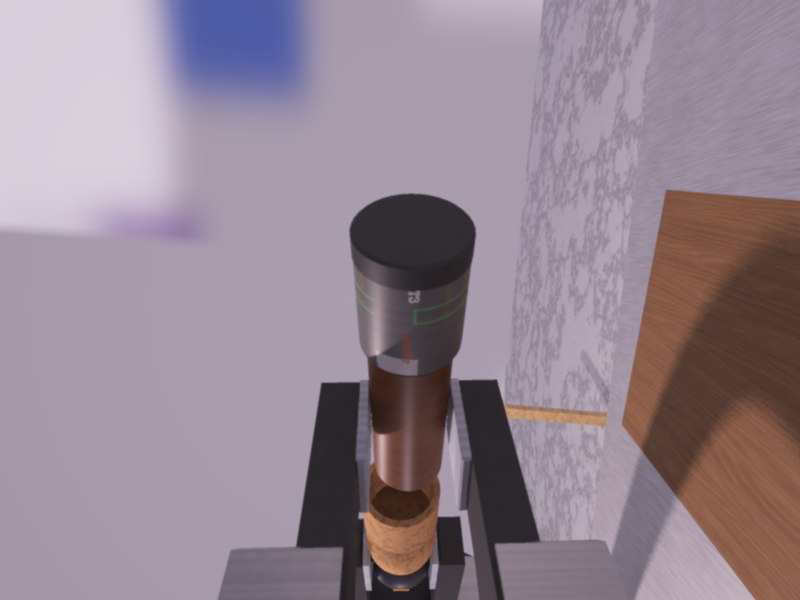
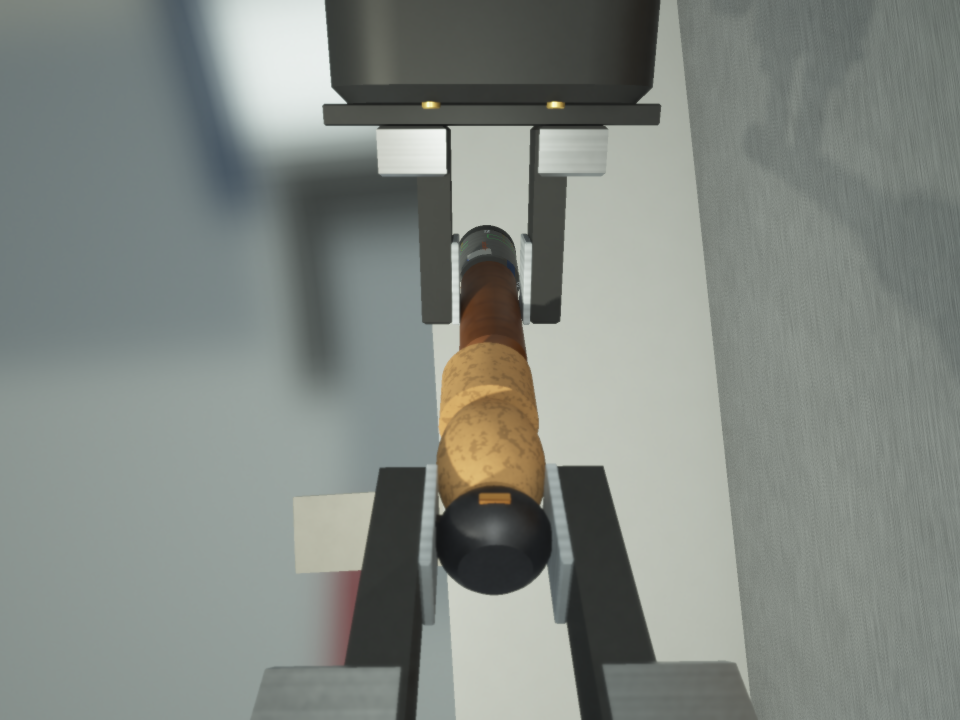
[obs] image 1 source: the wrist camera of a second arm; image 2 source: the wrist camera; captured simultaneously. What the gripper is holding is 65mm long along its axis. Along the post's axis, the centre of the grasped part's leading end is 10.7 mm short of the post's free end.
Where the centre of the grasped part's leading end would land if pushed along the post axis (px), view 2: [486, 360]
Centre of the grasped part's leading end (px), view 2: [486, 380]
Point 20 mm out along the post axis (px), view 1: [407, 492]
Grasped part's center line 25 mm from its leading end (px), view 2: [489, 438]
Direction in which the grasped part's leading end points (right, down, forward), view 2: [-0.02, -0.53, 0.85]
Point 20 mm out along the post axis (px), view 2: [496, 408]
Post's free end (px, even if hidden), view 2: [493, 368]
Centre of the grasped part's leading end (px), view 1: [400, 487]

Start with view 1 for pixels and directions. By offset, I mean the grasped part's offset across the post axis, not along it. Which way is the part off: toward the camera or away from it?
Toward the camera, 2.8 mm.

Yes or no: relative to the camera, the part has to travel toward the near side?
No
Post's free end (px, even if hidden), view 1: [407, 462]
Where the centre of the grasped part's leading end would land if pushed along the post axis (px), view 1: [400, 470]
